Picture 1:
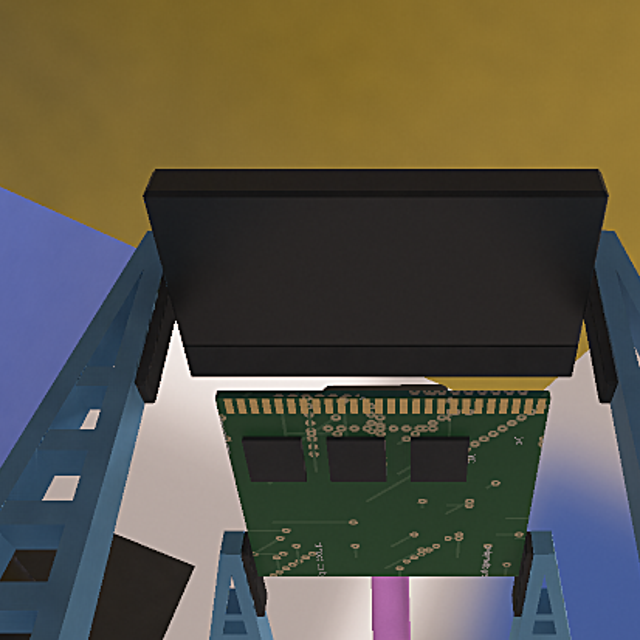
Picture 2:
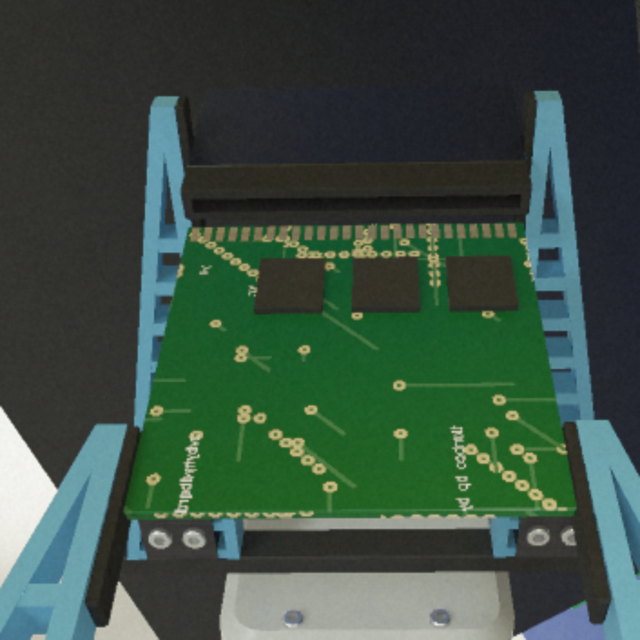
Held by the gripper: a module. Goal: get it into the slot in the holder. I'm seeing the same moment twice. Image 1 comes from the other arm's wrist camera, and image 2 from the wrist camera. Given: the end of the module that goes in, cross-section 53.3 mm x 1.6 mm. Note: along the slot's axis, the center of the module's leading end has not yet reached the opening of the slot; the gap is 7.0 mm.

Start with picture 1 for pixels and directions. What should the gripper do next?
It's lined up and straight, so push it straight in.
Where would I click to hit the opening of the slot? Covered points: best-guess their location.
(382, 364)
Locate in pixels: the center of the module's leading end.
(382, 393)
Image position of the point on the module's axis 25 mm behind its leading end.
(385, 483)
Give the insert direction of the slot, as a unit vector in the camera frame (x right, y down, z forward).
[0.00, -0.76, -0.65]
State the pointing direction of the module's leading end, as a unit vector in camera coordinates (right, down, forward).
[0.00, -0.76, -0.65]
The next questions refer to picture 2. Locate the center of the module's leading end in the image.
(355, 228)
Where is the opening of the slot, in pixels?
(355, 203)
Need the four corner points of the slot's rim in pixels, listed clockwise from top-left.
(190, 199), (521, 194), (520, 208), (193, 212)
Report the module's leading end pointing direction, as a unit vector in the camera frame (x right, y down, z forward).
[0.01, -0.74, 0.68]
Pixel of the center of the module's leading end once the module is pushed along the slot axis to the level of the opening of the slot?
(355, 203)
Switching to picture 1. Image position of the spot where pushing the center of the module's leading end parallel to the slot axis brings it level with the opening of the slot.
(382, 364)
